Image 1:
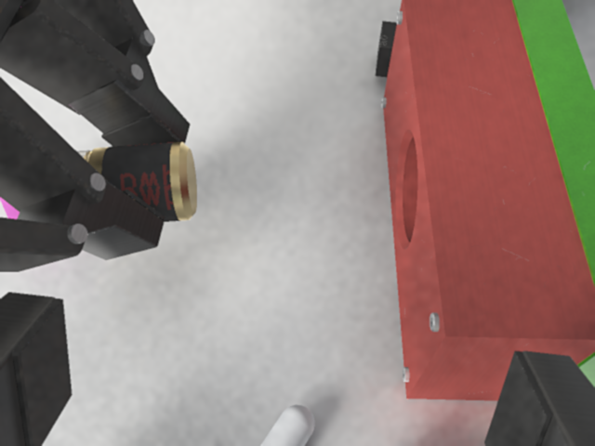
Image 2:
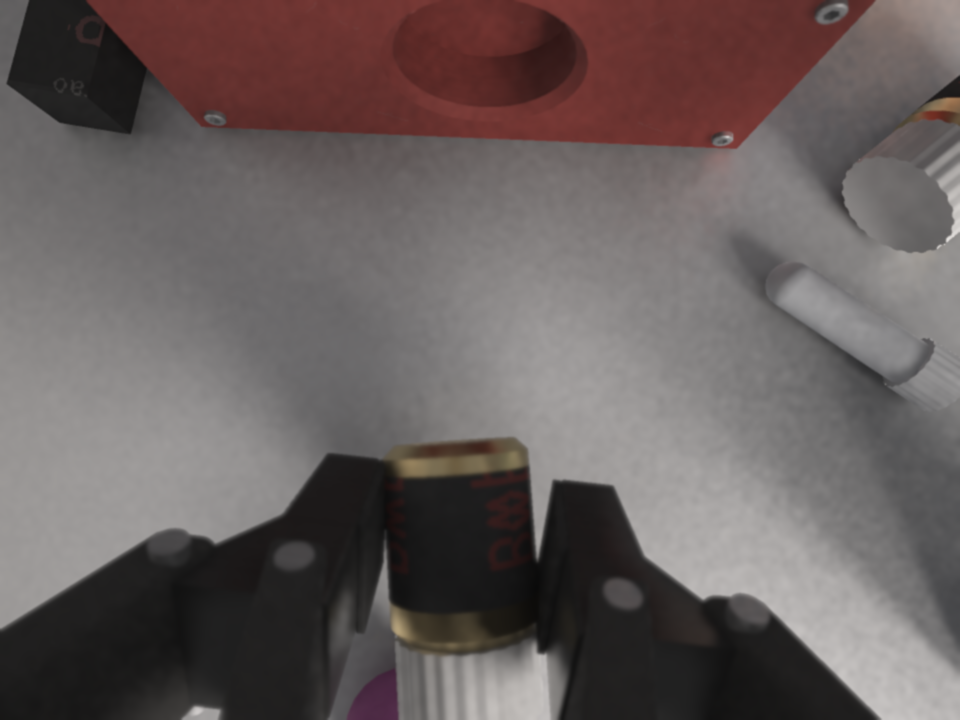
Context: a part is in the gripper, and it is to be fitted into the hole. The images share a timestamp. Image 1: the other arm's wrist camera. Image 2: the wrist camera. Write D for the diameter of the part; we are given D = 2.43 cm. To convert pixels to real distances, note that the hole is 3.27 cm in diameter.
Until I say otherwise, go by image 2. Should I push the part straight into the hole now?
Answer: No. Swing the part's tail end 6° to the left, pivoting on its leading end. Then slide it straight in.
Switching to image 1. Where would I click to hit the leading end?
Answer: (192, 180)
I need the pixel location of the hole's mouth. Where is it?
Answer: (405, 189)
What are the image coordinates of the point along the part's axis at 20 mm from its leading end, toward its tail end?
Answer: (127, 185)
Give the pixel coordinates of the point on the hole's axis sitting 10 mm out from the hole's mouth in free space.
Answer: (372, 189)
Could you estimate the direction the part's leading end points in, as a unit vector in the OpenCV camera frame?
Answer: [1.00, -0.07, 0.04]
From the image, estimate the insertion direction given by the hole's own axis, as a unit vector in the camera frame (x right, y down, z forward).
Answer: [1.00, 0.02, -0.01]
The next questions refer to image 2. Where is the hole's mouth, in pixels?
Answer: (484, 69)
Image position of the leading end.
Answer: (454, 441)
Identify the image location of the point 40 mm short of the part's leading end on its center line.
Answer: (470, 692)
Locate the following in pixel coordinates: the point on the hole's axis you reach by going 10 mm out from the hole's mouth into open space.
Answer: (481, 122)
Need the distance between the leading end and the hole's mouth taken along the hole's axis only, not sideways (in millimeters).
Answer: 66.0 mm
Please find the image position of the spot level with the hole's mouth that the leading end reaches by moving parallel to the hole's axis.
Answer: (470, 71)
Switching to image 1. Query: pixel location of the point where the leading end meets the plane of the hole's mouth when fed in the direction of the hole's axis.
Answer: (404, 185)
